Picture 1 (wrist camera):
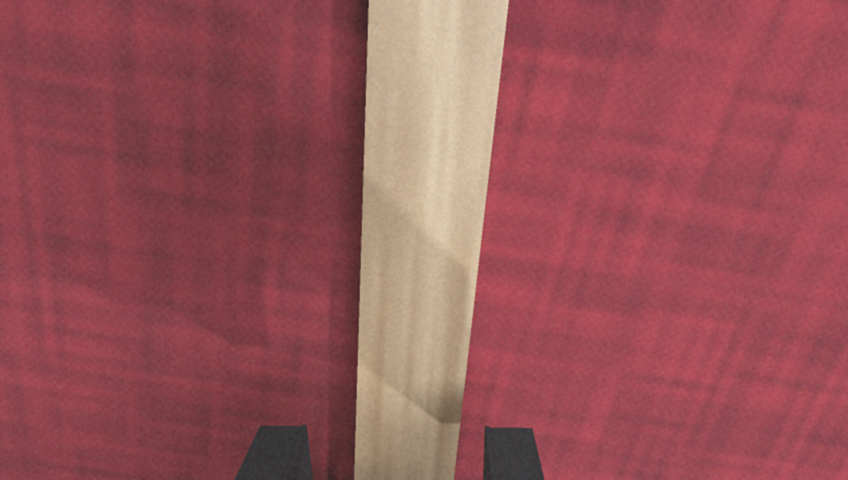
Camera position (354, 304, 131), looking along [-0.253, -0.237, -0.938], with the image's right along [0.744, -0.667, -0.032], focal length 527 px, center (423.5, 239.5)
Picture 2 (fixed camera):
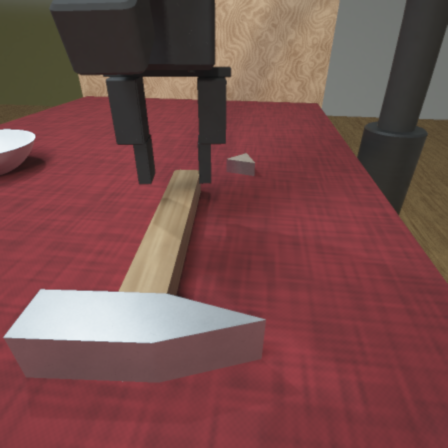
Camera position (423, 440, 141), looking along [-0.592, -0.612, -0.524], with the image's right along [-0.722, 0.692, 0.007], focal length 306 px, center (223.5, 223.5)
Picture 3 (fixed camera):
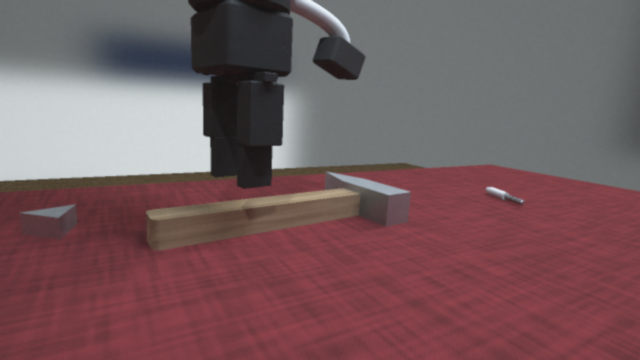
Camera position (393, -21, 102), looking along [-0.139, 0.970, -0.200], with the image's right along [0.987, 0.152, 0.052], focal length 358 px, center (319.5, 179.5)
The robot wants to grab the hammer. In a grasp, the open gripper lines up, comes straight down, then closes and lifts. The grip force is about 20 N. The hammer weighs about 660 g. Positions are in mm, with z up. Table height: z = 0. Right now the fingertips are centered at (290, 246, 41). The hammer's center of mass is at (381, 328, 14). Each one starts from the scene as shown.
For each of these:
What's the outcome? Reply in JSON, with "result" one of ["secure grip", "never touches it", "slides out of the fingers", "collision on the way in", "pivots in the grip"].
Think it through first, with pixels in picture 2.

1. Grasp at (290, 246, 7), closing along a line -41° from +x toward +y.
Open fingertips: (158, 215) and (200, 214)
Their height above the table: 7 mm
Way in: clear.
The fingers overlap it by 14 mm from their tips.
Width at the pads: 28 mm
Once gripped, the pads press on it about 5° from head-on.
Weight: about 660 g
Center of mass: (131, 319), 122 mm horizontally from the middle of where it's gripped
That's more twist than the pads can resist.
Answer: {"result": "pivots in the grip"}

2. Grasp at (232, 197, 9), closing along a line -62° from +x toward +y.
Open fingertips: (180, 176) and (211, 180)
Their height above the table: 9 mm
Way in: clear.
The fingers overlap it by 13 mm from their tips.
They meet a corner or a slope.
That's too steep for friction to hold.
Answer: {"result": "slides out of the fingers"}
